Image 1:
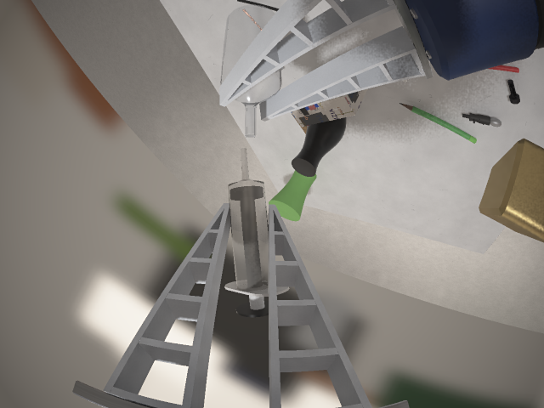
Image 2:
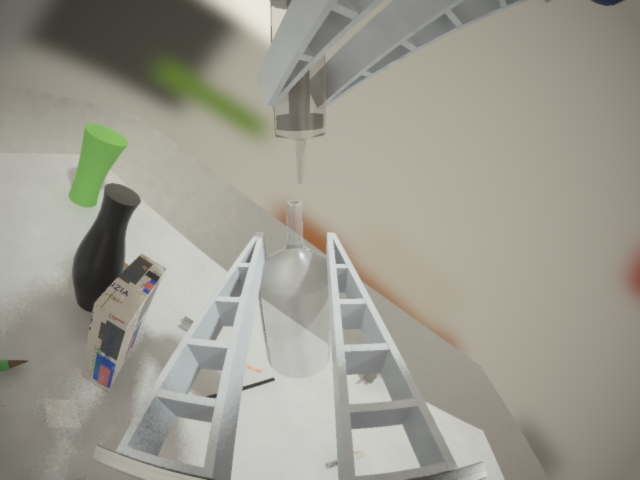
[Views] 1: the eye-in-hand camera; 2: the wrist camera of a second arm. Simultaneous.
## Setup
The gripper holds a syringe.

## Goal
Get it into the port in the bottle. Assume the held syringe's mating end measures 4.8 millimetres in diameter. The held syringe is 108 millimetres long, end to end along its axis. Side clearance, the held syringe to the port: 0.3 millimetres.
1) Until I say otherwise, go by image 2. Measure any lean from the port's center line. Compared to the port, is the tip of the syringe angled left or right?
Right.
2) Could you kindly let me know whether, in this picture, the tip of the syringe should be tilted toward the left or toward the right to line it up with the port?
The tip should be tilted toward the left.
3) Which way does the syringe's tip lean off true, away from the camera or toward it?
Away
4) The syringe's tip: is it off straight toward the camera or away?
Away, by 4°.
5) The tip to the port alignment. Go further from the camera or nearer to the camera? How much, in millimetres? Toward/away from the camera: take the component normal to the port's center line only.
nearer, 2.8 mm
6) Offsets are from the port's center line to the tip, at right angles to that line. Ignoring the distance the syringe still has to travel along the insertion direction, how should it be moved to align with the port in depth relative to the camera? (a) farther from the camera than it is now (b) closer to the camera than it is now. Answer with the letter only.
b
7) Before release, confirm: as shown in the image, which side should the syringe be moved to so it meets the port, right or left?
Left
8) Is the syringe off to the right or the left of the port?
It's off to the right.
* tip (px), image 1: (243, 148)
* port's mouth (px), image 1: (250, 136)
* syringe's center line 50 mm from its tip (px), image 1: (249, 223)
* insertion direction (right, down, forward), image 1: [-0.02, -1.00, 0.07]
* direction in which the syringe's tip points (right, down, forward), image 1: [-0.09, -0.99, 0.09]
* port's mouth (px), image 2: (294, 202)
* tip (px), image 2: (301, 182)
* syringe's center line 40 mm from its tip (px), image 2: (299, 101)
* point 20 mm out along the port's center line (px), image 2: (293, 162)
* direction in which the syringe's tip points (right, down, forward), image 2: [0.01, 0.86, 0.51]
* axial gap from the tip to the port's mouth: 9.3 mm
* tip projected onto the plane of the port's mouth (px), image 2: (301, 200)
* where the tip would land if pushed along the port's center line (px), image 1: (243, 136)
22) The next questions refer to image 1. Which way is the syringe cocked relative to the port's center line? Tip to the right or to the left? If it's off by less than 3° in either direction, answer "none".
left
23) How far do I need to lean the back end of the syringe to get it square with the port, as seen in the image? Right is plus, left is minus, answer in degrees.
-4°
